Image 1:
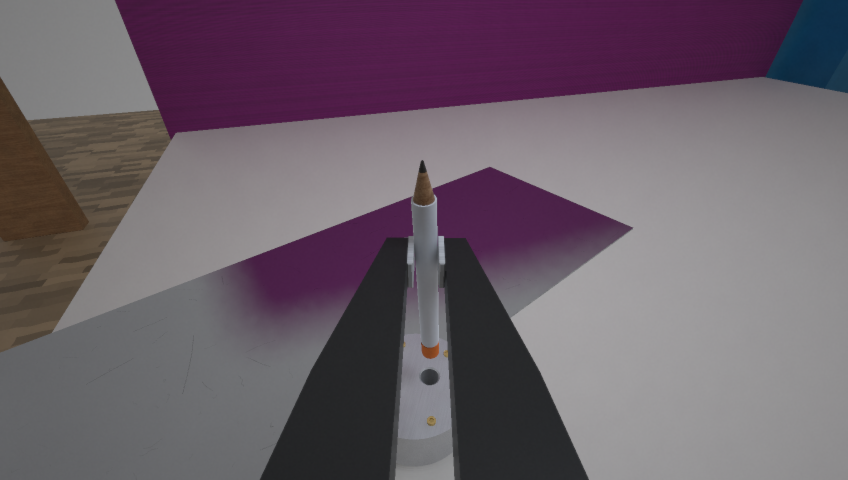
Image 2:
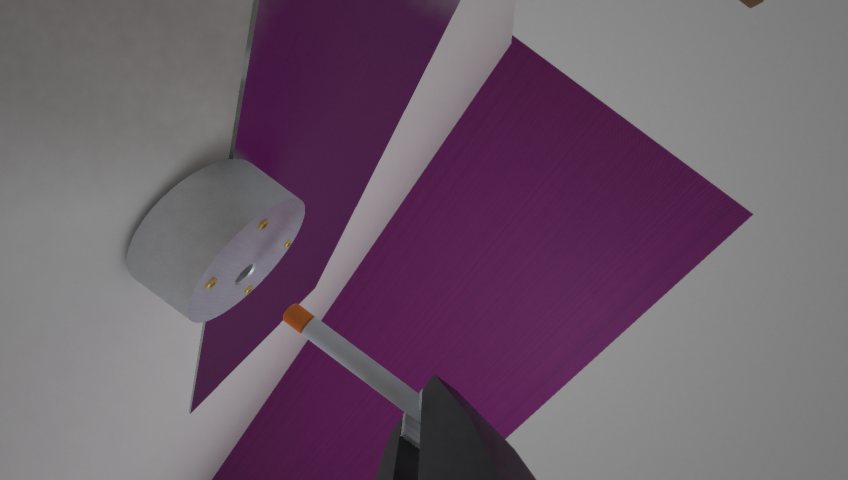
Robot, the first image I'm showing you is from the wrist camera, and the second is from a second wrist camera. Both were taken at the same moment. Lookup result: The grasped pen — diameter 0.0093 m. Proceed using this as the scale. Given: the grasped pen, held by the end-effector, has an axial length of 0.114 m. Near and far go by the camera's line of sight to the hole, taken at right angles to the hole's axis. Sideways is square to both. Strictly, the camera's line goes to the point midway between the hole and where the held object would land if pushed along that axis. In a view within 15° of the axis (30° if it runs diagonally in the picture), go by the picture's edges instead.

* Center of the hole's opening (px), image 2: (245, 274)
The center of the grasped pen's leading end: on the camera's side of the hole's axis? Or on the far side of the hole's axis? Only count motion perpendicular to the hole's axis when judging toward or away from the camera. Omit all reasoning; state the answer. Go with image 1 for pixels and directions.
Camera's side
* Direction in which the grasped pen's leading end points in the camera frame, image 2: [-0.82, -0.56, 0.11]
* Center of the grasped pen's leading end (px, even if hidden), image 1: (430, 352)
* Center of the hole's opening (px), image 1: (429, 375)
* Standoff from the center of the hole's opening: 26.5 mm
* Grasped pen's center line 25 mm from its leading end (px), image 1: (429, 323)
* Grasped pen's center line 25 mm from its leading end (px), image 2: (333, 344)
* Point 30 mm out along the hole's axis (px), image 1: (430, 341)
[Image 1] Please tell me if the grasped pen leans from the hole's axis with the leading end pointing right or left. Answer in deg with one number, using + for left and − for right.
-2
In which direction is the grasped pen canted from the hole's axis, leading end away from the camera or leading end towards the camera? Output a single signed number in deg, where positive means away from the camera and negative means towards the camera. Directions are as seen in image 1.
6
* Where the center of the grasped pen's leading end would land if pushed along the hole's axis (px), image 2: (241, 275)
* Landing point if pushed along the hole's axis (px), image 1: (429, 381)
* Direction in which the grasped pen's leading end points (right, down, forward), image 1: [0.04, 0.75, 0.66]
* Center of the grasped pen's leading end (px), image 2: (288, 310)
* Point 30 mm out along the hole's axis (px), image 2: (298, 313)
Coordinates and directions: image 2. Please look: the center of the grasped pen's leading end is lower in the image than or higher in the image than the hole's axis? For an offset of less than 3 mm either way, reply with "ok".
ok
